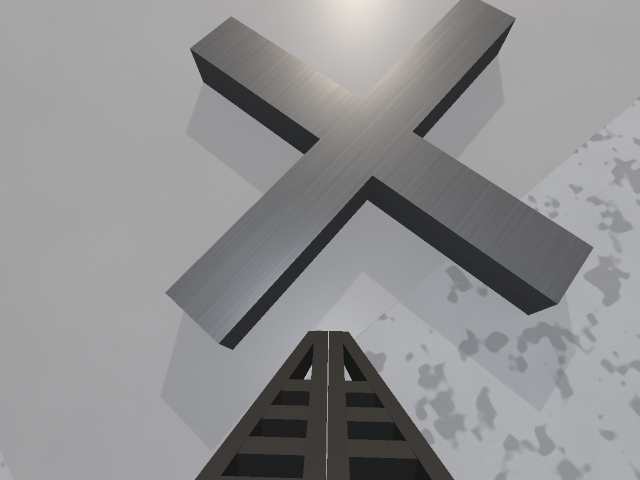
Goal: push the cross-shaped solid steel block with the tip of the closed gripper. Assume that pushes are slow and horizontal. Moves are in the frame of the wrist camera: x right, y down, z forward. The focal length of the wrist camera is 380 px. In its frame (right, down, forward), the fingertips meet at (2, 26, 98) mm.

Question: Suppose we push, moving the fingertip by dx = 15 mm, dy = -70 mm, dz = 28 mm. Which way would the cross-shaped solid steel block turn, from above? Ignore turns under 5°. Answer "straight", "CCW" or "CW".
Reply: straight
